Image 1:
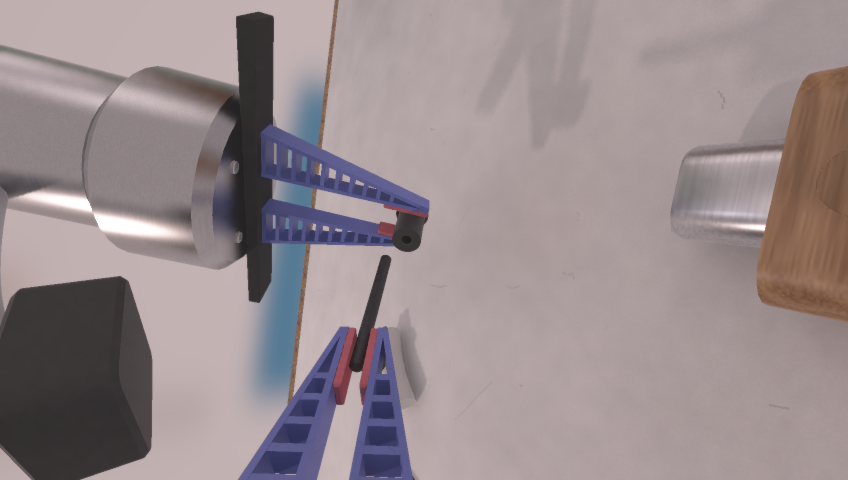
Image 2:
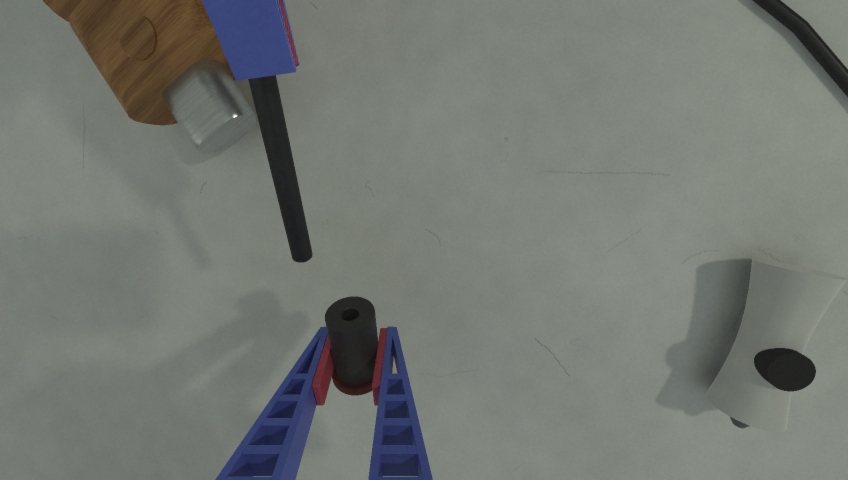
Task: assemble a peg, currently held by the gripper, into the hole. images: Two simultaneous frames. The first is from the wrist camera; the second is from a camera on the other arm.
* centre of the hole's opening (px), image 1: (406, 240)
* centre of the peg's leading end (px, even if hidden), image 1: (386, 258)
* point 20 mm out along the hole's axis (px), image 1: (399, 270)
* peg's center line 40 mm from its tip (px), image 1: (362, 346)
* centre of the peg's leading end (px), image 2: (302, 258)
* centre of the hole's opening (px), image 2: (350, 313)
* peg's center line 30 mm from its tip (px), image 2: (269, 108)
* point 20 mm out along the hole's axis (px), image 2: (339, 250)
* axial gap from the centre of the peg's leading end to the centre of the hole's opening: 22.4 mm
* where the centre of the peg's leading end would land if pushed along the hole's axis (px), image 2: (320, 332)
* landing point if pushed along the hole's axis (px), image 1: (395, 225)

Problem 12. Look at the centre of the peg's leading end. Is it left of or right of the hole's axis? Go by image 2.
left

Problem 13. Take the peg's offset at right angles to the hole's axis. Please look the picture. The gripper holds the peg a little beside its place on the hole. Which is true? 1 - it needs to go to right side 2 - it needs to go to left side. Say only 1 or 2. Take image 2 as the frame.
1

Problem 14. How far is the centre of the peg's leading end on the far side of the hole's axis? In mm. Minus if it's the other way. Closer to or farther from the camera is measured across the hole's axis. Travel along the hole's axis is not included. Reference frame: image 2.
-3.8

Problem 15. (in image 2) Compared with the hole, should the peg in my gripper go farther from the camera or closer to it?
It should go farther from the camera.
